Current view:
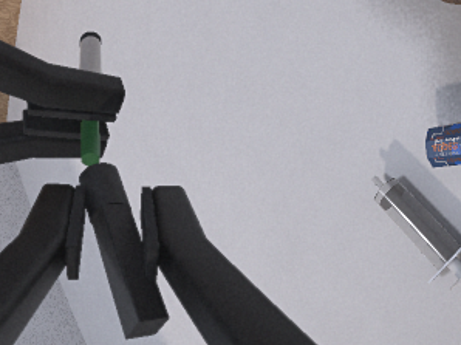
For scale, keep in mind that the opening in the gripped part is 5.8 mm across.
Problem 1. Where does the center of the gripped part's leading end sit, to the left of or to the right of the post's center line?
right

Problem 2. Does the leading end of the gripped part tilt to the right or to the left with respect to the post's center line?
left

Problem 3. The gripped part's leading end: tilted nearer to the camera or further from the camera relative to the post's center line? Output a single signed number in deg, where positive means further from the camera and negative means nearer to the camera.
-2

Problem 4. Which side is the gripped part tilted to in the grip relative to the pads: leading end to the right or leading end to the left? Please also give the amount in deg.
15 degrees left

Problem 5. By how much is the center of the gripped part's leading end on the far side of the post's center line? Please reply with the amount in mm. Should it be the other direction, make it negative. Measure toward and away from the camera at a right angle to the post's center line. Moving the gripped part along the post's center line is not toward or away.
0
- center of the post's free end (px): (90, 159)
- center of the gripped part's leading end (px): (98, 175)
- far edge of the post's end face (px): (90, 166)
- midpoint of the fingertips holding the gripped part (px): (113, 201)
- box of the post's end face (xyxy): [80, 153, 100, 166]
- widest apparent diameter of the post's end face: 19 px
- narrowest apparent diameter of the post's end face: 13 px
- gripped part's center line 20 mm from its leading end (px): (117, 236)
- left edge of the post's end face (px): (80, 159)
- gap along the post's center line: 6 mm
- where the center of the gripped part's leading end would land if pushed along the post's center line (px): (98, 160)
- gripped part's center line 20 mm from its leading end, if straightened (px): (100, 236)
